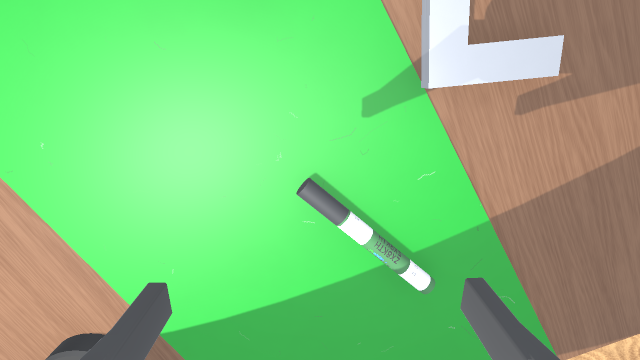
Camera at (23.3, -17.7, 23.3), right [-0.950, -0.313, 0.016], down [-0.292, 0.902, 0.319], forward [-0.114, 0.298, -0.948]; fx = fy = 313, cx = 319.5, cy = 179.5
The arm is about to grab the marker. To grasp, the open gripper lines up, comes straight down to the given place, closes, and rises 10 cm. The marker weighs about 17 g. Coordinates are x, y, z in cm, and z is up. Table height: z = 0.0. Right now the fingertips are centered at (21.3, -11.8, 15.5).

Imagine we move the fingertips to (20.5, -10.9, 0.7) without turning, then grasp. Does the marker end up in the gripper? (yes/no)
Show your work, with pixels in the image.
Open fingertips: (265, 177) and (379, 176)
Their height above the table: 0.7 cm
Way in: clear.
The fingers overlap it by 0.9 cm from their tips.
They meet a corner or a slope.
That's too steep for friction to hold.
Answer: no
